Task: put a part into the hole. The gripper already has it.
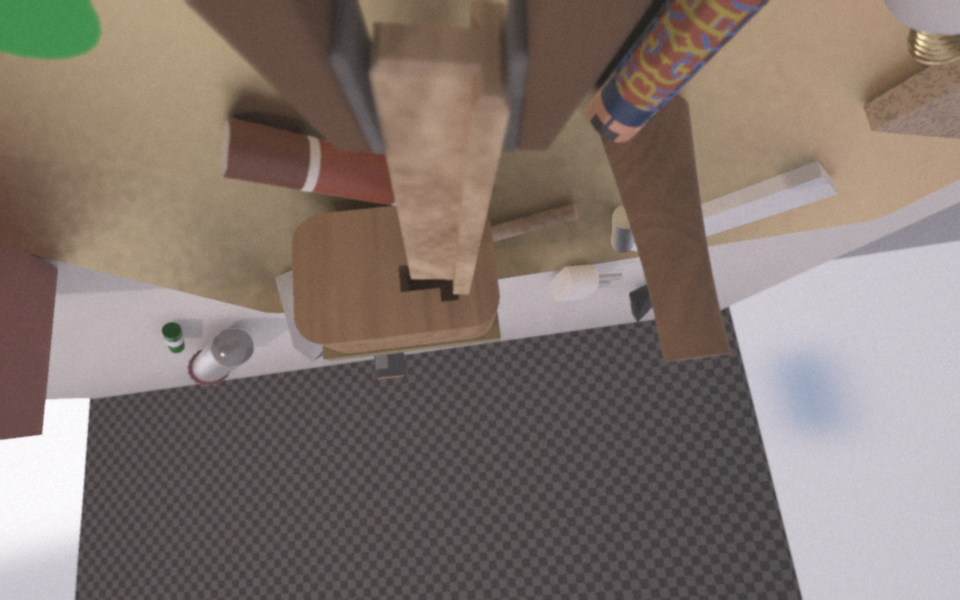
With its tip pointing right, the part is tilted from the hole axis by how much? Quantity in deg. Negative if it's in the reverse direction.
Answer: -5

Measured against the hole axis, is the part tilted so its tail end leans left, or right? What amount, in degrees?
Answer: right, 5°

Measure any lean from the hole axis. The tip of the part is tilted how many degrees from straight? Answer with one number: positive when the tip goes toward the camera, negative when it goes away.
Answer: +2°

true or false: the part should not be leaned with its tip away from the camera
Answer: false

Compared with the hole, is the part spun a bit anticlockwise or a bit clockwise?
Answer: clockwise

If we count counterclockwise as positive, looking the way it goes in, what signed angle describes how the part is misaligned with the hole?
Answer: -6°

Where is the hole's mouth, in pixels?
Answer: (427, 275)

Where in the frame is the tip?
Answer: (440, 267)

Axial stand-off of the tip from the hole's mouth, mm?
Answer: 8 mm

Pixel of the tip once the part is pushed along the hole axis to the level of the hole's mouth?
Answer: (441, 274)

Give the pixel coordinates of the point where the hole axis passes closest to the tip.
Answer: (425, 268)
